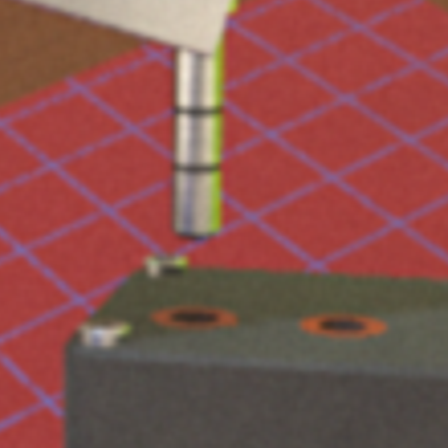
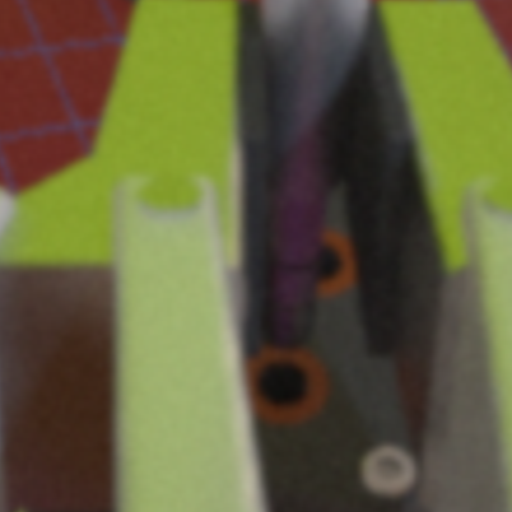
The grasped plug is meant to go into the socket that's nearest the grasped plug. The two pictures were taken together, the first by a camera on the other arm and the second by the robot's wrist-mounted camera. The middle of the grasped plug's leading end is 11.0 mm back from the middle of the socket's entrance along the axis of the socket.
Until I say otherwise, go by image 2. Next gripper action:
It's lined up and straight, so push it straight in.
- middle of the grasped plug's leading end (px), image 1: (195, 236)
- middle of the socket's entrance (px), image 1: (194, 317)
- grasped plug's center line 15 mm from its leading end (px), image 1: (197, 123)
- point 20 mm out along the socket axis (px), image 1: (196, 168)
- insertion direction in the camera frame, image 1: [-0.01, 0.99, 0.14]
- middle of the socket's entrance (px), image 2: (282, 383)
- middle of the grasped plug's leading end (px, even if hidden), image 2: (285, 333)
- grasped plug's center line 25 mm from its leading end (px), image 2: (297, 198)
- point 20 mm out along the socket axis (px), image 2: (290, 288)
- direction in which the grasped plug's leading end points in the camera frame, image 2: [-0.04, 0.70, 0.71]
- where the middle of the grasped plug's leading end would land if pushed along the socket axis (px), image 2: (281, 384)
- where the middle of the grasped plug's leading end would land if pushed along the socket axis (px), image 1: (193, 317)
